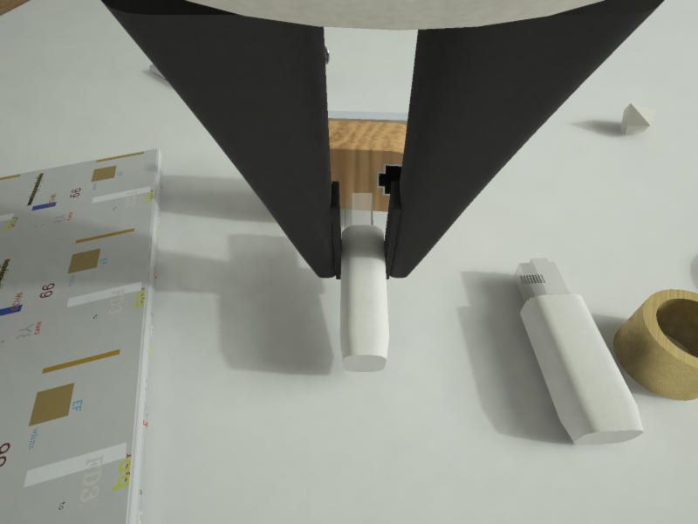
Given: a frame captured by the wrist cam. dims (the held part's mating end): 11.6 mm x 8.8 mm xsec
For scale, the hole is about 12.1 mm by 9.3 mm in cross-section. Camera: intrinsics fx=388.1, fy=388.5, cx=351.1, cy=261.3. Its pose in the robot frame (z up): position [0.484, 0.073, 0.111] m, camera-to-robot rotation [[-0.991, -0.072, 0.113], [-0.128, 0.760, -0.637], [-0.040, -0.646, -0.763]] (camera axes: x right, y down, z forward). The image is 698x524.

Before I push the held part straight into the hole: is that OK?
No. Tilt the held part's tail end 8 deg left and 8 deg towards the camera, pivoting on its tip. Twist it 3 deg counterclockwise, as seen from its tail end. Move the held part 10.4 mm right and 3.8 mm towards the camera. Then slide it straight in.
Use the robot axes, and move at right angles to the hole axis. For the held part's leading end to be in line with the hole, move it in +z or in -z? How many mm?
2.9 mm +z
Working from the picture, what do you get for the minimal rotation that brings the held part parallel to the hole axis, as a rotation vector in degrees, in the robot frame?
[9, 0, -7]
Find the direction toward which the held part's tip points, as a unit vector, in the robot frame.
[0.12, -0.98, 0.15]
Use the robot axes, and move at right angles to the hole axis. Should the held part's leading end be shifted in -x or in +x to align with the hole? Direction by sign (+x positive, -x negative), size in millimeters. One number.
-10.7
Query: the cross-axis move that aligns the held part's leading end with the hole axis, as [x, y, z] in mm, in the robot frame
[-10.7, 0.0, 2.9]
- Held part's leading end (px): (361, 203)
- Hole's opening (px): (395, 180)
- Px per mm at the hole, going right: 2.9
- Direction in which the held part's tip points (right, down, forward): [0.00, -0.85, 0.52]
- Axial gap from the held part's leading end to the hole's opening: 9.7 mm
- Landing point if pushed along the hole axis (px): (364, 185)
